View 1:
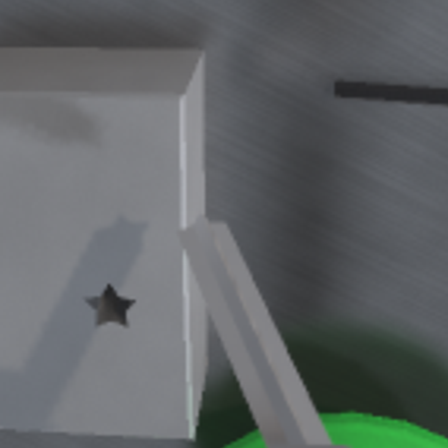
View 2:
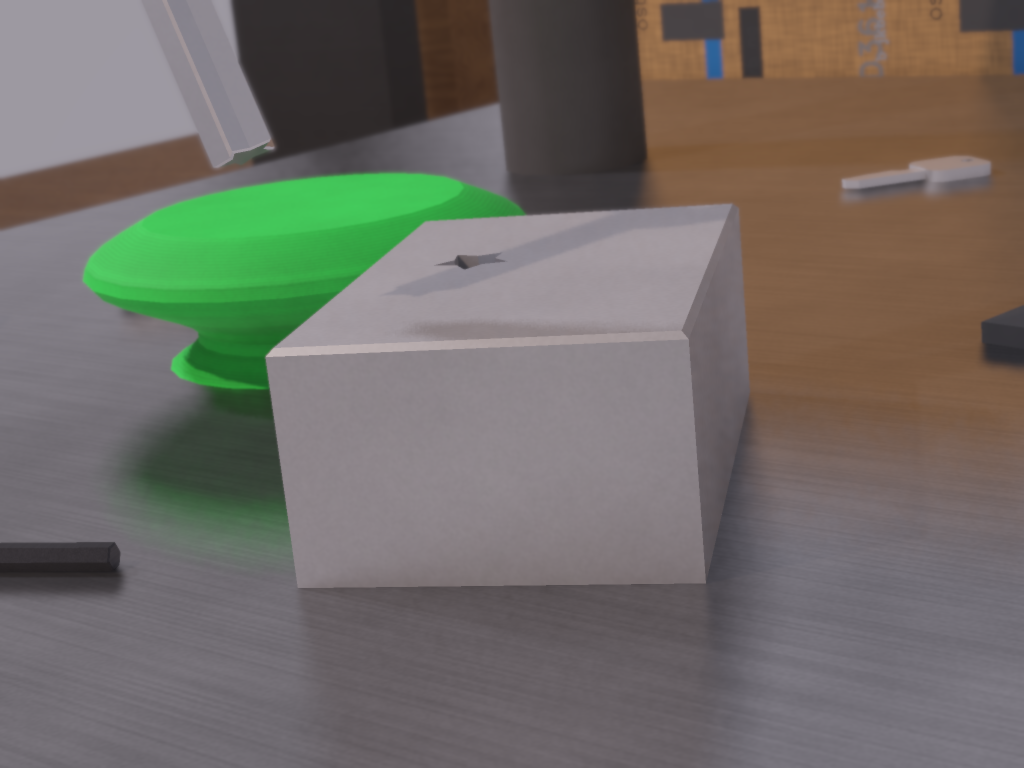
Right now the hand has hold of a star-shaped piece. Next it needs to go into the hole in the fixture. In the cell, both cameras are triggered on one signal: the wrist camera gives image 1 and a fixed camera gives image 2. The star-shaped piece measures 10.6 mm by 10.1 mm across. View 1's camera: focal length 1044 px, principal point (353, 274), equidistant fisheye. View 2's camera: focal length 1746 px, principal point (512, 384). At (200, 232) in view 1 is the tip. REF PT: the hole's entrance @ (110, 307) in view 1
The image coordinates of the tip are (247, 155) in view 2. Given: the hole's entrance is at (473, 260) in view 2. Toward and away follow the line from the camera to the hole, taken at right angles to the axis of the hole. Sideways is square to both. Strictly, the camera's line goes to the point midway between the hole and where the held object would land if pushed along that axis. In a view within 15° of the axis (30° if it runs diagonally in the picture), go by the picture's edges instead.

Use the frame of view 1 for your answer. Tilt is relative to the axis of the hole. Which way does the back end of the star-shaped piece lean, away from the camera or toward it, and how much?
Away from the camera, 7 degrees.
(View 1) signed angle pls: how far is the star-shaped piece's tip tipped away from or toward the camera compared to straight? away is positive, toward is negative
-7°
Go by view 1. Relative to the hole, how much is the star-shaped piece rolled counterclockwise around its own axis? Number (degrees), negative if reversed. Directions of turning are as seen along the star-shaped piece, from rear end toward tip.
1
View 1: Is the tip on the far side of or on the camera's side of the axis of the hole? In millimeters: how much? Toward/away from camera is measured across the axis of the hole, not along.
Camera's side, 40.1 mm
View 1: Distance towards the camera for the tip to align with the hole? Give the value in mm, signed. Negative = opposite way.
-40.1
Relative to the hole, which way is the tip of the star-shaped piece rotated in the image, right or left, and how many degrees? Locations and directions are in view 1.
Left, 25 degrees
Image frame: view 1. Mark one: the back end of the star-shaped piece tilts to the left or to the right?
right
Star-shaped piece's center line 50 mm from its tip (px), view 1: (279, 408)
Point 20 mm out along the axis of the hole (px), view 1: (95, 350)
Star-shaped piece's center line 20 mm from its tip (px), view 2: (196, 39)
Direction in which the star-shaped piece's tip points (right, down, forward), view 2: [0.40, 0.91, -0.05]
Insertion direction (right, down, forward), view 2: [0.10, 0.96, 0.27]
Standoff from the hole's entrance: 25.7 mm
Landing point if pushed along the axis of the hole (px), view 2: (269, 316)
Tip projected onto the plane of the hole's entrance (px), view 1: (213, 183)
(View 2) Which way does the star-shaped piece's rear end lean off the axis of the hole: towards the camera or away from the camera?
Away
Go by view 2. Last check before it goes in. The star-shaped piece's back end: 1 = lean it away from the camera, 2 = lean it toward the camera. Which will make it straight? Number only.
2
